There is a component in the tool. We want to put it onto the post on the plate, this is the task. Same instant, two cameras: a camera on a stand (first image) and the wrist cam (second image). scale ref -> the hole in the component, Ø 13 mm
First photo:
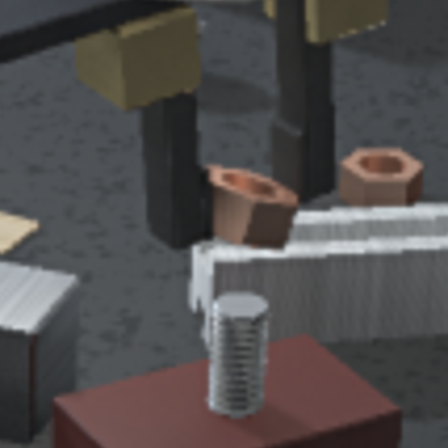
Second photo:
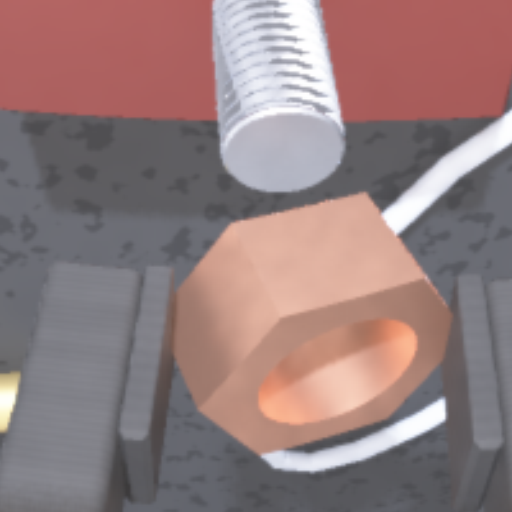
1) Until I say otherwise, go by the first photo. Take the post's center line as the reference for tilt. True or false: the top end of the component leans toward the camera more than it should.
False
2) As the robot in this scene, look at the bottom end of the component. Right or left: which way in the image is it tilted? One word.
left
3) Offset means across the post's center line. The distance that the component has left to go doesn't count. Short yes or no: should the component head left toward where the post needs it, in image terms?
No
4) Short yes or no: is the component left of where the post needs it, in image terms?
Yes
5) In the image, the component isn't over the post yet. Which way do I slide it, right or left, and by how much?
Right, 1.4 mm
